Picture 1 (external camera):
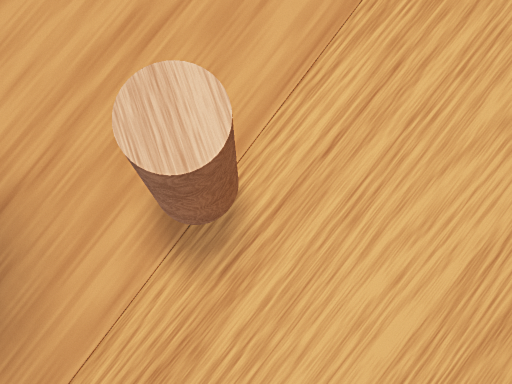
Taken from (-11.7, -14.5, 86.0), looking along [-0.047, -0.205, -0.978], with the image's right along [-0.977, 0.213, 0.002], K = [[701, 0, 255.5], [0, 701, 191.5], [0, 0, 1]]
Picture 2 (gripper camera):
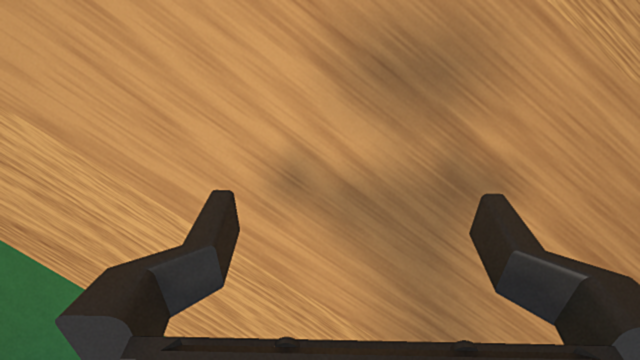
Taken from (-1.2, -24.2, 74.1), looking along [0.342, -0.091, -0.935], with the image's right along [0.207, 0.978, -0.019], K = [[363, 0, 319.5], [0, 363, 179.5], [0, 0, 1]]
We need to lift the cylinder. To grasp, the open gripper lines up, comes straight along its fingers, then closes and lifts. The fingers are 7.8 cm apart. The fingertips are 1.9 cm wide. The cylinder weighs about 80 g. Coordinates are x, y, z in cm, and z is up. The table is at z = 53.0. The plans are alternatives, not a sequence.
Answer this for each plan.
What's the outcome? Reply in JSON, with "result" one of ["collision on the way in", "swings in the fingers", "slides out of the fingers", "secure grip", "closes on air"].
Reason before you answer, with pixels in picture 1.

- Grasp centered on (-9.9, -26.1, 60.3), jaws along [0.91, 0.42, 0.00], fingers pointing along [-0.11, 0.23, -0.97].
Open fingertips: (62, 115) and (225, 3)
Their height above the table: 7.3 cm
Way in: clear.
Between the pads: nothing. They close 0.6 cm to the side of it.
Answer: {"result": "closes on air"}

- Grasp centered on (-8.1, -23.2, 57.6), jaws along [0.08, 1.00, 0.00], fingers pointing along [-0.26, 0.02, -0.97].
Open fingertips: (116, 68) and (133, 246)
Their height above the table: 4.6 cm
Way in: clear.
The fingers overlap it by 1.4 cm from their tips.
They meet a corner or a slope.
That's too steep for friction to hold.
Answer: {"result": "slides out of the fingers"}

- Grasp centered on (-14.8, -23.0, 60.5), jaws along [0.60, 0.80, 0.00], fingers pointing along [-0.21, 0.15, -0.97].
Open fingertips: (242, 195) and (325, 18)
Their height above the table: 7.5 cm
Way in: a finger hits the cylinder at (188, 172).
Answer: {"result": "collision on the way in"}
